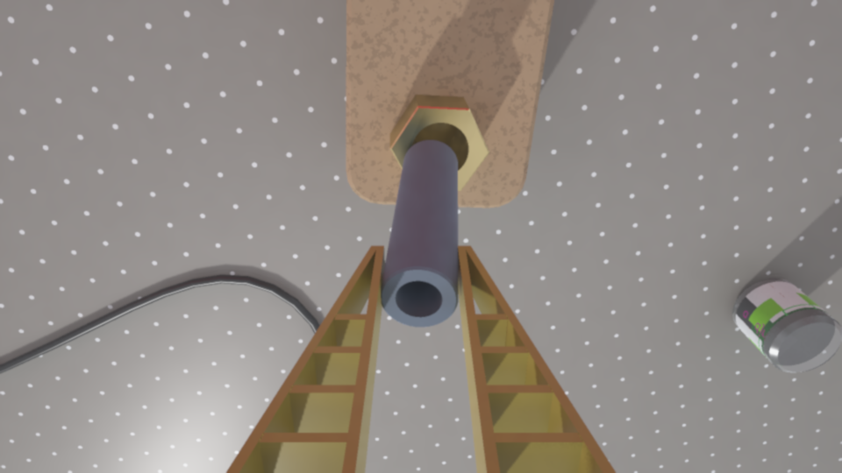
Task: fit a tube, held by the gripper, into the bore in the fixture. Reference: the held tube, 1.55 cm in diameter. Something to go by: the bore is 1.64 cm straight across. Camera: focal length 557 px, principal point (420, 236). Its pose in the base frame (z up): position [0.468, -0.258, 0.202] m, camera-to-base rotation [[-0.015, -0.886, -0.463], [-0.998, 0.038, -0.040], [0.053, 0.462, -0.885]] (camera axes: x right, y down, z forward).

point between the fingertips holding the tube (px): (421, 261)
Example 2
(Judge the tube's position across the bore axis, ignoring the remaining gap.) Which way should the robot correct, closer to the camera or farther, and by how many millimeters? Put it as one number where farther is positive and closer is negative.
-2.8 mm
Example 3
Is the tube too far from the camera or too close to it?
Too far from the camera, by 2.8 mm.
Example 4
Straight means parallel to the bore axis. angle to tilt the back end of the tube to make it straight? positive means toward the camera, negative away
+5°
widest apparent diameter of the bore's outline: 58 px
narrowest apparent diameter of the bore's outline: 54 px
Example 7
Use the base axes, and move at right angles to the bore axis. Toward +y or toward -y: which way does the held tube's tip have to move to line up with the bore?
-y
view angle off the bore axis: 19 deg
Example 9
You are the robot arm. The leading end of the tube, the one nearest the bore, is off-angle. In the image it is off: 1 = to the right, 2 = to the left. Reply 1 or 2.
1
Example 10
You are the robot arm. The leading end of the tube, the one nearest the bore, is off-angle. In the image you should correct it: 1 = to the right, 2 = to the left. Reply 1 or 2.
2
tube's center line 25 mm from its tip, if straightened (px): (437, 200)
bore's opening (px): (440, 150)
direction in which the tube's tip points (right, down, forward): [0.05, -0.55, 0.83]
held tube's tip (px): (430, 165)
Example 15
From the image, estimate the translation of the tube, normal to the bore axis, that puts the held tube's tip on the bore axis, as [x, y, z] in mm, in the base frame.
[3.5, -2.9, 0.0]
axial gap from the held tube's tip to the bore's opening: 2.2 mm
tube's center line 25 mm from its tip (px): (426, 210)
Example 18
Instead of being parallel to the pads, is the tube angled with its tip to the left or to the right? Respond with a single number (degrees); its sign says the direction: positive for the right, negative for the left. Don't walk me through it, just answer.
3
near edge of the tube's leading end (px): (424, 140)
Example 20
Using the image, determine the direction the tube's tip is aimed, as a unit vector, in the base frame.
[0.10, -0.11, -0.99]
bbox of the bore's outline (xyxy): [411, 122, 468, 177]
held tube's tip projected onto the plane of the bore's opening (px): (430, 162)
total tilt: 9 deg
